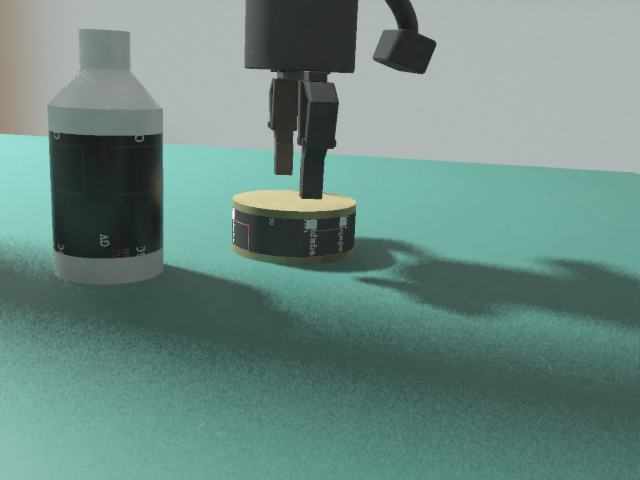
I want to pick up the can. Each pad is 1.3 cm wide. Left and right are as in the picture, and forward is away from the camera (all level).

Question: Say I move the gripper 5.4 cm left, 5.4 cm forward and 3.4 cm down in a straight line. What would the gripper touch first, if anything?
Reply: The can
